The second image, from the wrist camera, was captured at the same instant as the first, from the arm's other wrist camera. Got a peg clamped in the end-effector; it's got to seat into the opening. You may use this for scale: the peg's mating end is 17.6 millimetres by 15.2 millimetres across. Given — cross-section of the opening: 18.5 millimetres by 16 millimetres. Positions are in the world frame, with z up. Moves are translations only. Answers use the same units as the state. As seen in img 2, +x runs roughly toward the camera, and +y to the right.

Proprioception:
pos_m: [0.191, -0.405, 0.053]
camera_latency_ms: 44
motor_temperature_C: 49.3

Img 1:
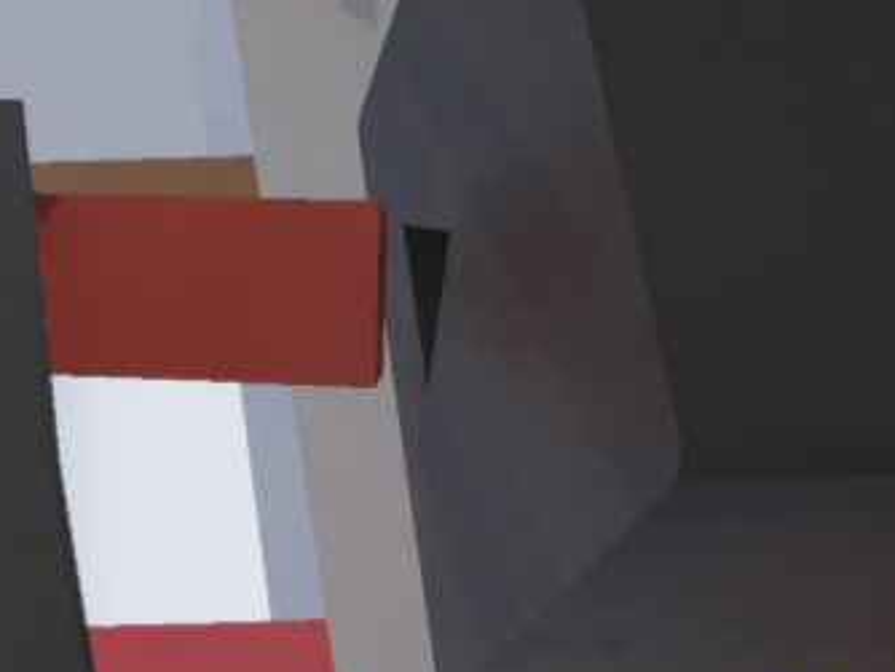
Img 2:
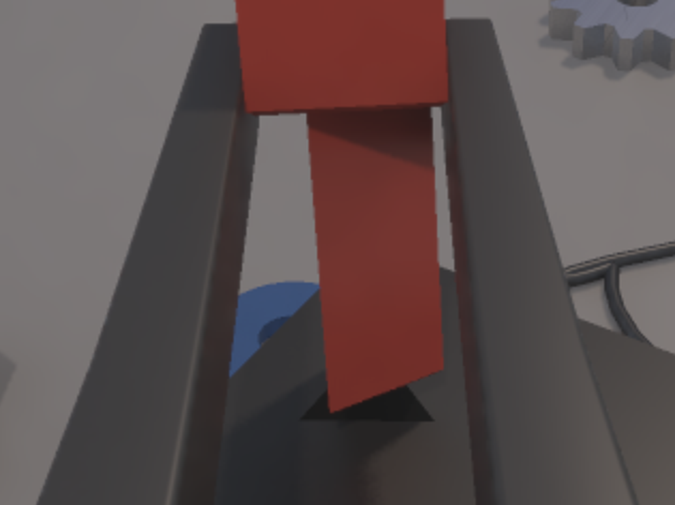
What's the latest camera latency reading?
44 ms

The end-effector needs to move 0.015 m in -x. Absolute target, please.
[0.176, -0.405, 0.053]

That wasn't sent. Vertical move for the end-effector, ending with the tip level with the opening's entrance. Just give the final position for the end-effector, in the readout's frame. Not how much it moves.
[0.191, -0.405, 0.048]
